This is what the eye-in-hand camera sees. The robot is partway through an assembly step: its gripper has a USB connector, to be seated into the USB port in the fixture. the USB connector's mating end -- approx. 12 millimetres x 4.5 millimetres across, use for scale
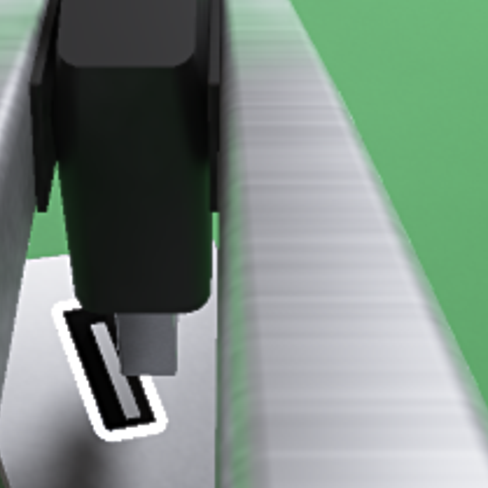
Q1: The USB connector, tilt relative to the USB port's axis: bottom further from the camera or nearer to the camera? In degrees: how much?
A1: 13° further
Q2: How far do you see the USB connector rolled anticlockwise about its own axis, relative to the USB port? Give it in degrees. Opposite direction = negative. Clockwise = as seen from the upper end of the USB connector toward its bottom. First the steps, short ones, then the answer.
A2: Across its bottom, its midline runs from [123, 312] to [178, 312]
Matched to the USB port, that would run from [125, 320] to [176, 303]
So it's rolled about 22° clockwise
So: -22
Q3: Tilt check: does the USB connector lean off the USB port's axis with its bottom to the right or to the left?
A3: right
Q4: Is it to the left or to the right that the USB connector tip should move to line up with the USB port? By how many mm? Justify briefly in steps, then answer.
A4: Bottom at [151, 312], USB port at [108, 365]
Gap along the axis ≈ 8.8 mm
Pushed straight in, it lands at [121, 372]
Its miss has a component of 15.1 px to the right
Scale that way ≈ 11.65 px/mm
Offset = 15.1 / 11.65 = 1.3 mm
So: 1.3 mm left
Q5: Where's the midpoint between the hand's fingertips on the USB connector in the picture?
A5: [138, 34]
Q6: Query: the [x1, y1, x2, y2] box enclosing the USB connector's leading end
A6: [120, 250, 179, 377]
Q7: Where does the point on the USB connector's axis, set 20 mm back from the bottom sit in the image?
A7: [141, 170]
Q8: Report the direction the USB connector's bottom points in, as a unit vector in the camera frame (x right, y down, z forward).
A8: [0.00, 0.67, 0.74]
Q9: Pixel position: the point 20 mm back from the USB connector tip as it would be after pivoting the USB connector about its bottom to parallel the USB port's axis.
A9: [227, 154]
